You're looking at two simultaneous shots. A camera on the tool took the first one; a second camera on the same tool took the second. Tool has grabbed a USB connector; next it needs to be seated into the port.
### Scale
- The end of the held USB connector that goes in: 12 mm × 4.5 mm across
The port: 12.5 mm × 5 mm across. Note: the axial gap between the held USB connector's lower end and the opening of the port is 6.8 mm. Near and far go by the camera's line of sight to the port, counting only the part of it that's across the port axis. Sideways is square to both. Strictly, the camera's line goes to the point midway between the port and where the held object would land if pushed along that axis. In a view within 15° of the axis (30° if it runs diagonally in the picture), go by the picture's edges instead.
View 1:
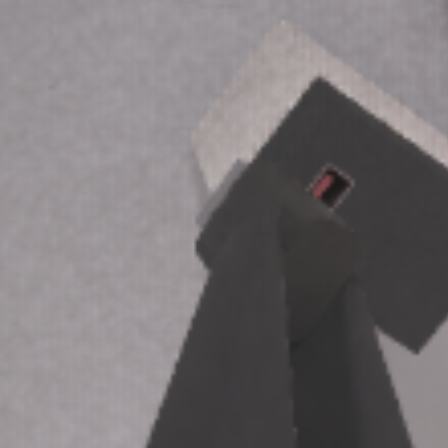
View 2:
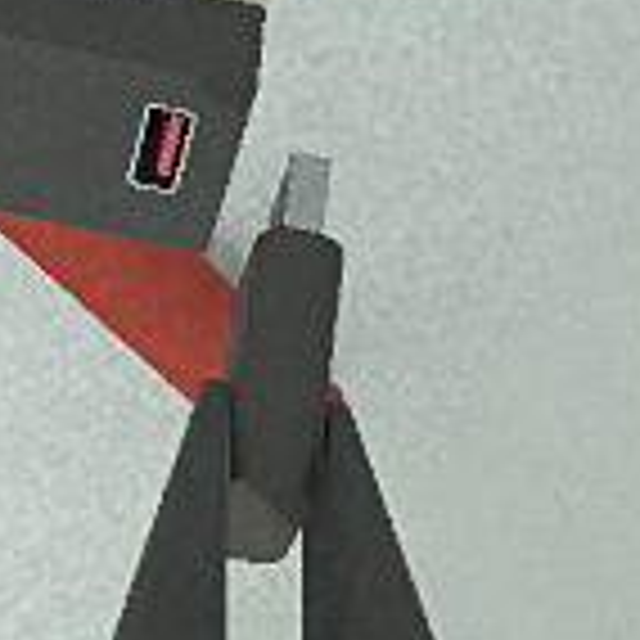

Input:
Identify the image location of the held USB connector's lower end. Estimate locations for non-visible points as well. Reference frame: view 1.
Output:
[226, 197]
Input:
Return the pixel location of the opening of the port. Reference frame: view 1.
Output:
[317, 204]
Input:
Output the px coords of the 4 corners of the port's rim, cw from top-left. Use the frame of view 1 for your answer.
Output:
[328, 166], [352, 182], [305, 242], [281, 226]
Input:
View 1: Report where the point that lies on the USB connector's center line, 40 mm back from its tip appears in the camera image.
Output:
[300, 275]
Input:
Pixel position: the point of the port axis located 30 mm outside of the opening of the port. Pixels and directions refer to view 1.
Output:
[357, 279]
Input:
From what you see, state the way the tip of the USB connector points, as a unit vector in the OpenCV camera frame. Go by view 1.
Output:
[-0.28, -0.26, 0.93]
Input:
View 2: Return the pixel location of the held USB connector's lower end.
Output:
[300, 185]
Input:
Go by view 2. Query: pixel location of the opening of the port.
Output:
[161, 149]
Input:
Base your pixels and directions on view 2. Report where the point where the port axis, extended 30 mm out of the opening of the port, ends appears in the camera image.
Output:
[133, 349]
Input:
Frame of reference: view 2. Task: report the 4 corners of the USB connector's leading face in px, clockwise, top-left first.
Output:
[293, 148], [333, 158], [307, 220], [269, 211]
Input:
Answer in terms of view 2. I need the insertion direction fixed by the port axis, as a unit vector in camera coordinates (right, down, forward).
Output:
[0.07, -0.77, 0.64]
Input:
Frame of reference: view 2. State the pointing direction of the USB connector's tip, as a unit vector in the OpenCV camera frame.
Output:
[0.12, -0.84, 0.53]
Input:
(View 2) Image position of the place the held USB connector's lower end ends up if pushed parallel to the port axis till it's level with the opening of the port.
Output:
[304, 142]
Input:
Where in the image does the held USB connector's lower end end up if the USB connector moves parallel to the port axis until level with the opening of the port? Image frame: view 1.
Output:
[220, 181]
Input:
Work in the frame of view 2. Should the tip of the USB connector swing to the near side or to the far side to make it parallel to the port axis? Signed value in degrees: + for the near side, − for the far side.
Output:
-8
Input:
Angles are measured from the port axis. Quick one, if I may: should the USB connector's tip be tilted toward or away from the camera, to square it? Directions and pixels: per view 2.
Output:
Away
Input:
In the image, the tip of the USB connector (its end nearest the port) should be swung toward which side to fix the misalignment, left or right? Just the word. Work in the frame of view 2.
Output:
left
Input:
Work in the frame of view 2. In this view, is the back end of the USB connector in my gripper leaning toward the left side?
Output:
Yes
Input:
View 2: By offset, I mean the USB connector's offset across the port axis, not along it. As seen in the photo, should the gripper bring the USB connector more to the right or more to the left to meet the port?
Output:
It should bring it more to the left.
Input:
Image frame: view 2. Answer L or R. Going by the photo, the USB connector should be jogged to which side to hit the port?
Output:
L
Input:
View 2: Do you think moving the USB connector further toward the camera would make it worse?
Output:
Yes
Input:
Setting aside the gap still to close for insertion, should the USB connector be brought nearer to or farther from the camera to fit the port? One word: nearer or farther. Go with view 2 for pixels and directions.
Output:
farther
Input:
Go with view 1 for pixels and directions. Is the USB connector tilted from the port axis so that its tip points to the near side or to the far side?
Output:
far side
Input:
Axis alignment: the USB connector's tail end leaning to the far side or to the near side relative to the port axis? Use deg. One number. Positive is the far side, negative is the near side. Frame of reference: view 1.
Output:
-3
